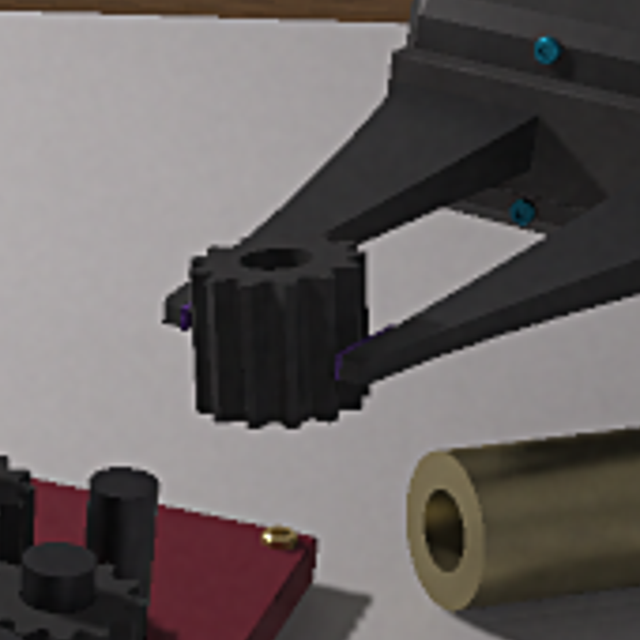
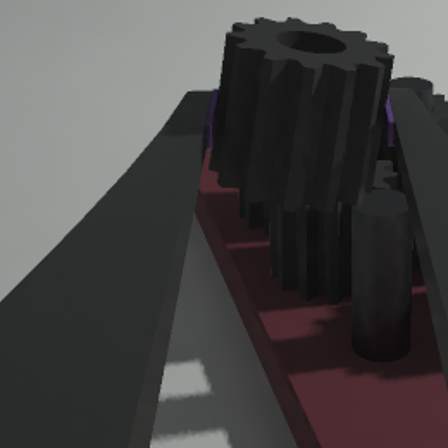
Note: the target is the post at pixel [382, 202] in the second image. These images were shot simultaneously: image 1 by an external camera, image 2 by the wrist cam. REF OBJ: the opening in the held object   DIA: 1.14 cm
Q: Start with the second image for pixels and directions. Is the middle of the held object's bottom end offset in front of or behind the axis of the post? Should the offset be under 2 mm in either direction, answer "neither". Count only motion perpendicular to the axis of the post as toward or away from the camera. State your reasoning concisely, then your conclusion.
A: The second image: leading end at (290, 175), post at (382, 202)
The first image: leading end at (282, 399), post at (124, 482)
Let g be the gap along the axis, d the offset away from the second image's camera, and s the offset to the right in the second image
s ≈ -15.6 mm
In the second image it looks 3.9 mm out along the axis: 0.9 g + 0.43 d + 0.02 s = 3.9
In the first image it looks 14.4 mm out along the axis: 0.9 g - 0.36 d + 0.26 s = 14.4
Solving: g = 13.3 mm, d = -18.0 mm
Answer: In front
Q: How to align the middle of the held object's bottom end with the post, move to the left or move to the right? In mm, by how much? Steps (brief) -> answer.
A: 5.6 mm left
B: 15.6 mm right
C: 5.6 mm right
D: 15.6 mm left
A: Leading end at (290, 175), post at (382, 202)
Gap along the axis ≈ 13.3 mm
Pushed straight on, it lands at (291, 250)
Its miss has a component of 90.2 px to the left
Scale that way ≈ 5.79 px/mm
Offset = 90.2 / 5.79 = 15.6 mm
Answer: B
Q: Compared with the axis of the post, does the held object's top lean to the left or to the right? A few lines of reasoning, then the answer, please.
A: Leading end at (290, 175)
20 mm back along its center line: (308, 58)
If it were straight, that would be at (289, 57)
The difference has a component of 19.1 px to the right
At about 6.33 px/mm, that's 19.1 / 6.33 = 3.0 mm
Its top leans asin(3.0 / 20) = 9° that way, so its leading end points to the left
Answer: Right
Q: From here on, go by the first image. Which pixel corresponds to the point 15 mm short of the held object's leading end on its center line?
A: (278, 307)
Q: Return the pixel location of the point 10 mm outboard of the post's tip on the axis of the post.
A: (128, 424)
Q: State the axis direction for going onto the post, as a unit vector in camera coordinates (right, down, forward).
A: [0.00, 0.87, 0.50]
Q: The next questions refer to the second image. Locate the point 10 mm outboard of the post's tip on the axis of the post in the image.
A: (382, 150)
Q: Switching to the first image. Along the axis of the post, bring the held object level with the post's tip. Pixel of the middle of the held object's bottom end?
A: (273, 476)
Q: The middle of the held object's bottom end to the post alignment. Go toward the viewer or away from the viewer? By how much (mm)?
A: Toward, 6.3 mm
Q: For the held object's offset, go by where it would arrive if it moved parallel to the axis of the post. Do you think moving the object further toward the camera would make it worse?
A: No
